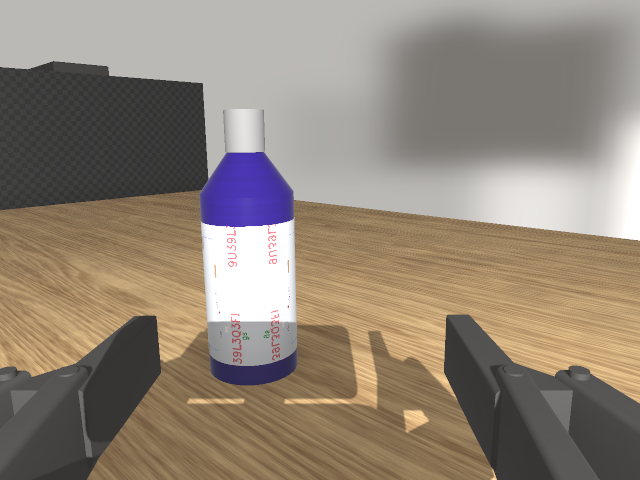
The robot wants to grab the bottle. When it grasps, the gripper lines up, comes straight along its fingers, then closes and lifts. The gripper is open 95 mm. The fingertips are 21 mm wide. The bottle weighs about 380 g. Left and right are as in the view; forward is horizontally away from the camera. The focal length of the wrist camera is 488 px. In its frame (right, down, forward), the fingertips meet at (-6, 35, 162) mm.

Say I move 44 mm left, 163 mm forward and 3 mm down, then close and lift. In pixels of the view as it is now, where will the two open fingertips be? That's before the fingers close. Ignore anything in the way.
(172, 246) and (315, 245)

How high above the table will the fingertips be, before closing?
102 mm

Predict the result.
The fingers miss it, and close on air.

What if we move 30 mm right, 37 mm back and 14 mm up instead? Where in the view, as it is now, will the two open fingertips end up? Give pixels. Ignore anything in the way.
(224, 354) and (605, 354)

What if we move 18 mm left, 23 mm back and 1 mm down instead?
(72, 381) and (403, 381)

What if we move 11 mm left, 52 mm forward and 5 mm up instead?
(171, 284) and (390, 282)

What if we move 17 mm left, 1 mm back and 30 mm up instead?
(97, 259) and (395, 257)

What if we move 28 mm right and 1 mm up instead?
(242, 340) and (530, 340)

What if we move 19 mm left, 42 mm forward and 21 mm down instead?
(149, 349) and (372, 348)

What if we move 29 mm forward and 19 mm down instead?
(185, 360) and (424, 359)

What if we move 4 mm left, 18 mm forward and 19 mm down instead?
(167, 370) and (419, 370)
